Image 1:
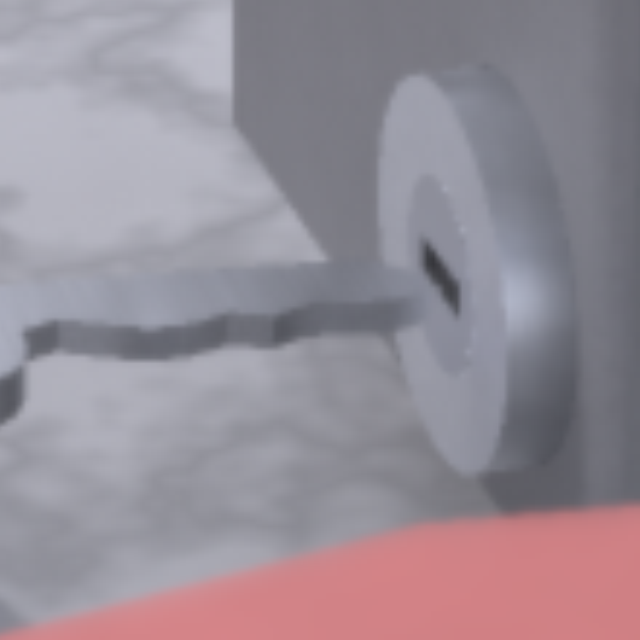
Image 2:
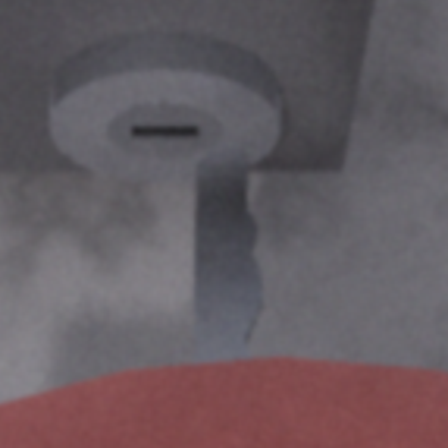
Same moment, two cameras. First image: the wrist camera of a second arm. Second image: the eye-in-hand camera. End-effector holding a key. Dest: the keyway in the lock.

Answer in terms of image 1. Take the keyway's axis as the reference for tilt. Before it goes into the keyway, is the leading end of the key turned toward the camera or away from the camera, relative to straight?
away

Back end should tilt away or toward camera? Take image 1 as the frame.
away

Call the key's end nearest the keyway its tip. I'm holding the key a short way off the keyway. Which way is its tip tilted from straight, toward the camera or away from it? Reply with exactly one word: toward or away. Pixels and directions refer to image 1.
away

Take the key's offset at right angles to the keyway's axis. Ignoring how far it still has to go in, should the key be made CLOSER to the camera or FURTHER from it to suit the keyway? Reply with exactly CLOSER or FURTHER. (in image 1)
FURTHER

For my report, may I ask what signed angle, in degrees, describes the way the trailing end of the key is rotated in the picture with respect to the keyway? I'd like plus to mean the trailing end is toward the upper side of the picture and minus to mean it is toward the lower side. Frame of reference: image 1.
+4°

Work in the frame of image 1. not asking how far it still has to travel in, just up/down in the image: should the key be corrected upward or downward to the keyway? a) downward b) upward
b

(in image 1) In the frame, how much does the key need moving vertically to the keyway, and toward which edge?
1 mm, toward the top edge

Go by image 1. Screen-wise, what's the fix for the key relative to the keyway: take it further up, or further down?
Take it further up on the screen.
